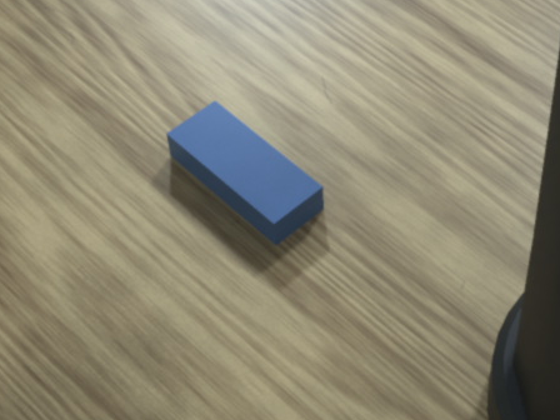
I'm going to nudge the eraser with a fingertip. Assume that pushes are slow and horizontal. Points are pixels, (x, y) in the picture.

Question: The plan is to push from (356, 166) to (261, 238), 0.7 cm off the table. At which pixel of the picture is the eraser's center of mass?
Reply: (244, 171)

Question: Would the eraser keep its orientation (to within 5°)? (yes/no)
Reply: no
